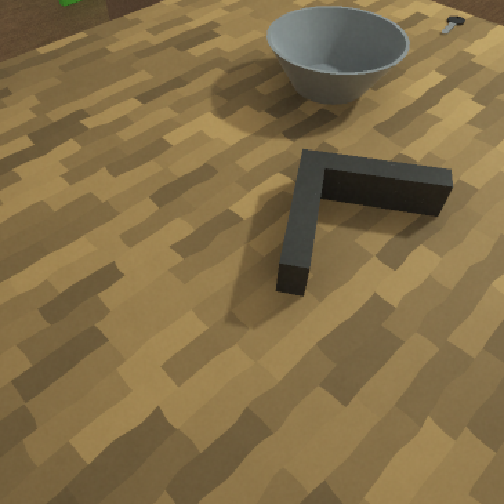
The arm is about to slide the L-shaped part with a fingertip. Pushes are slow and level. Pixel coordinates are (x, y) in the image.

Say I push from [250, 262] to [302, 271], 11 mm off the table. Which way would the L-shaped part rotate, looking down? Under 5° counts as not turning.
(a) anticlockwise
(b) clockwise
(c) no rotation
a

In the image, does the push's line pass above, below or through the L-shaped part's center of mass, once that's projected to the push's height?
Below it

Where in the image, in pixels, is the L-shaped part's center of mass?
[339, 202]

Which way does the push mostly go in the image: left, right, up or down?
right
